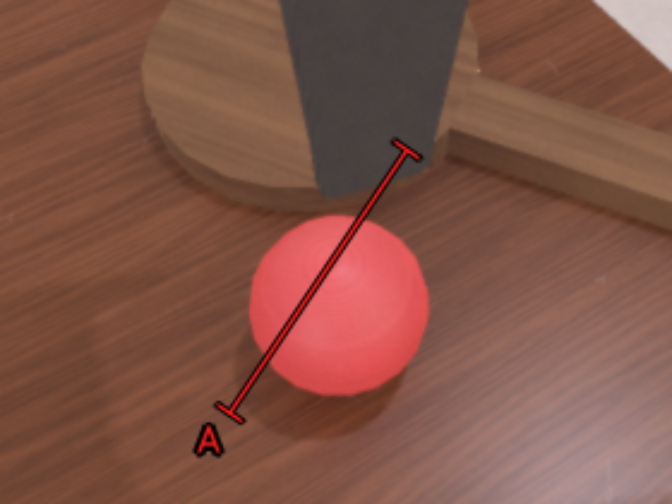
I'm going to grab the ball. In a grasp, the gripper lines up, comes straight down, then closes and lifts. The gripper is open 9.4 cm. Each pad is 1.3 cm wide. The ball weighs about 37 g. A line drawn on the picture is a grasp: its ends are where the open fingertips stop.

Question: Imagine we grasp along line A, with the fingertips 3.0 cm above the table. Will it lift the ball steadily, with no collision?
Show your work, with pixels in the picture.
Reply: Open fingertips: (229, 413) and (406, 149)
Way in: clear.
The fingers overlap it by 1.9 cm from their tips.
Width at the pads: 4.6 cm
Once gripped, the pads press on it about 15° from head-on.
Weight: about 37 g
Center of mass: (339, 305), 0.7 cm horizontally from the middle of where it's gripped
The pads can hold that.
Answer: Yes
